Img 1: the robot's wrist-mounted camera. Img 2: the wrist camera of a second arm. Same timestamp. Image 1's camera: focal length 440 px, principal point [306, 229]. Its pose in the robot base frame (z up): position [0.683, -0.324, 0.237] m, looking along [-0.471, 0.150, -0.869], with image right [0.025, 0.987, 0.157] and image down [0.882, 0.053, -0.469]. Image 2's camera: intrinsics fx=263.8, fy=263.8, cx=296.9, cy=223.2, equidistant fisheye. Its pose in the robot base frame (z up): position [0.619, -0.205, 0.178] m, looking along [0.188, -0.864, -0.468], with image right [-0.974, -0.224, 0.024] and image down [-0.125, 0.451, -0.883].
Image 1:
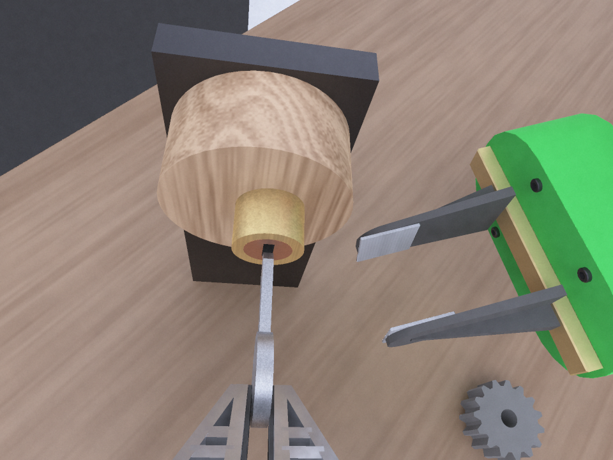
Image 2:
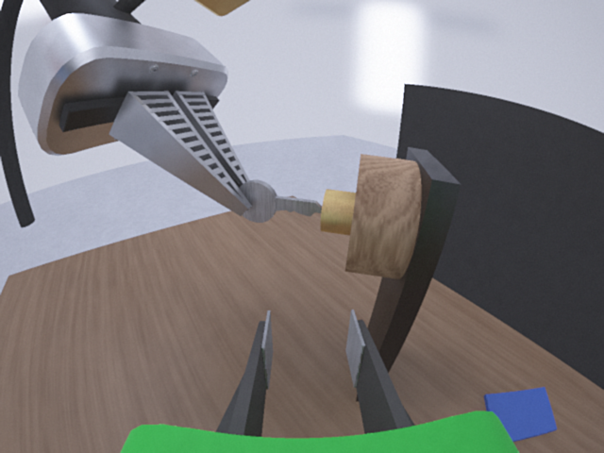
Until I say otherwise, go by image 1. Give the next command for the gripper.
It's lined up and straight, so slide it straight in.
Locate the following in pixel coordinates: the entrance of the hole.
[267, 250]
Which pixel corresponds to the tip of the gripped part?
[267, 254]
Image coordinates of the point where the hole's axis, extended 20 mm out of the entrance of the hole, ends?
[264, 320]
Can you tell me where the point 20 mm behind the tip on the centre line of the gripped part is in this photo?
[264, 325]
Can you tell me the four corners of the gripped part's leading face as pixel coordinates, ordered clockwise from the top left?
[263, 252], [273, 253], [272, 256], [262, 255]
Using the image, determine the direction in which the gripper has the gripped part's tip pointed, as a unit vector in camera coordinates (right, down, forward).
[0.00, -0.88, 0.48]
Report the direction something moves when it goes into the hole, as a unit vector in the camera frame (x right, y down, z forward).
[0.00, -0.88, 0.48]
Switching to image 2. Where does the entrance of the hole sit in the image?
[324, 210]
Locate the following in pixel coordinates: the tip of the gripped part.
[321, 209]
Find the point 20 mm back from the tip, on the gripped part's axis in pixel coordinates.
[281, 204]
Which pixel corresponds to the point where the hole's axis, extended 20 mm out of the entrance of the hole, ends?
[283, 204]
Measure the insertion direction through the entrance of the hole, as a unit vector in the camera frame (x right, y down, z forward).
[0.97, 0.14, -0.21]
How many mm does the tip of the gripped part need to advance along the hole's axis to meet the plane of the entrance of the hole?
1.2 mm
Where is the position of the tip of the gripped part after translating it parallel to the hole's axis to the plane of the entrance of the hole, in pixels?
[324, 210]
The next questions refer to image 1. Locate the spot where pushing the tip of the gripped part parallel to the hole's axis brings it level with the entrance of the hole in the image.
[268, 250]
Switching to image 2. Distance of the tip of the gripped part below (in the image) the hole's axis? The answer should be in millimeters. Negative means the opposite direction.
0.0
